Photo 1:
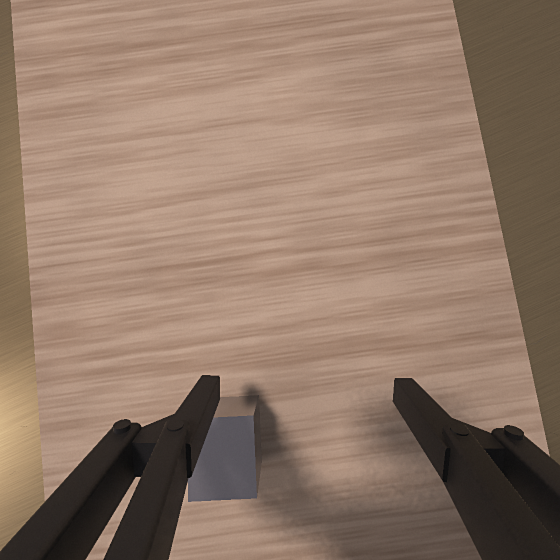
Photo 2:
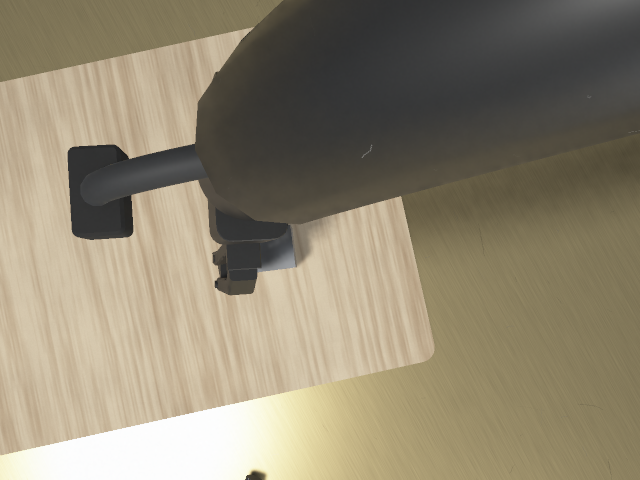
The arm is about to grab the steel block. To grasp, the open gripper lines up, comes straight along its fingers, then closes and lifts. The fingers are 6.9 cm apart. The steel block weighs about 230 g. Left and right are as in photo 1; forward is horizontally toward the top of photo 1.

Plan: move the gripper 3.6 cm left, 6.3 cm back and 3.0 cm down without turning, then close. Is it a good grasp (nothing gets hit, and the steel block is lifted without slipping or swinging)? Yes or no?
No

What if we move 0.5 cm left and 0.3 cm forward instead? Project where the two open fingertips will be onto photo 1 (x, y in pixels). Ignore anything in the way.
(207, 379) and (380, 381)

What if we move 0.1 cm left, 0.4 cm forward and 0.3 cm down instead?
(217, 375) and (387, 378)

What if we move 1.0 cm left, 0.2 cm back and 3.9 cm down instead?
(215, 372) and (348, 374)

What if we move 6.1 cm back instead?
(217, 553) and (398, 556)

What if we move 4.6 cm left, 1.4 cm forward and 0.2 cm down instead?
(108, 350) and (276, 352)

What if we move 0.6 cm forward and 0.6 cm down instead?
(223, 369) and (387, 372)

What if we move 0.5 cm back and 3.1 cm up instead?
(199, 430) and (430, 434)
